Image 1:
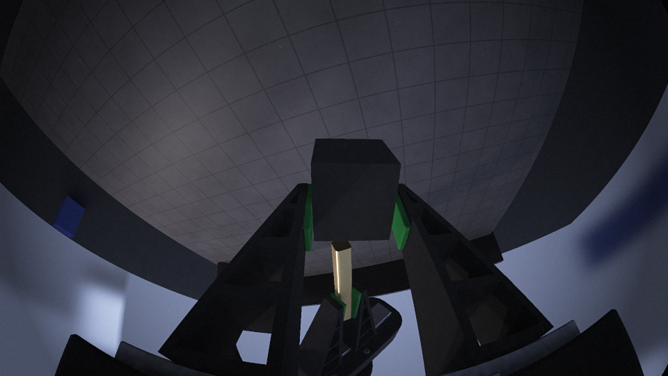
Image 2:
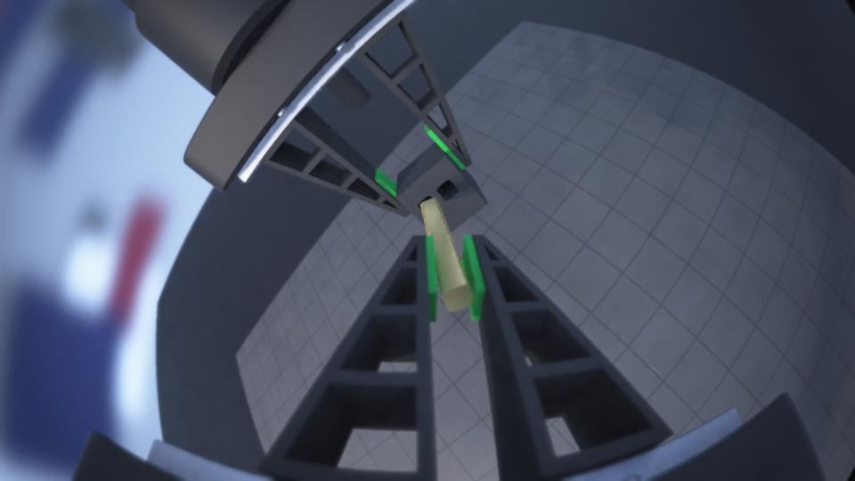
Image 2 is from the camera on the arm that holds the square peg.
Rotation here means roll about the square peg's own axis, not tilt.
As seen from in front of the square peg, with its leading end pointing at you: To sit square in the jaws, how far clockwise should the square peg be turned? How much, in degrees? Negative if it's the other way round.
-22.3

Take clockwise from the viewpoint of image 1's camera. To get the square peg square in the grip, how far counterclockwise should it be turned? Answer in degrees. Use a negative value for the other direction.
22.3

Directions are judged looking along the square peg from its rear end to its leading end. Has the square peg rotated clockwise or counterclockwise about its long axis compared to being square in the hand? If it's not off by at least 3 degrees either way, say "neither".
Counterclockwise

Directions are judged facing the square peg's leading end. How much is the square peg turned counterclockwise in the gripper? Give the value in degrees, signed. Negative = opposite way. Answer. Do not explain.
-22.3
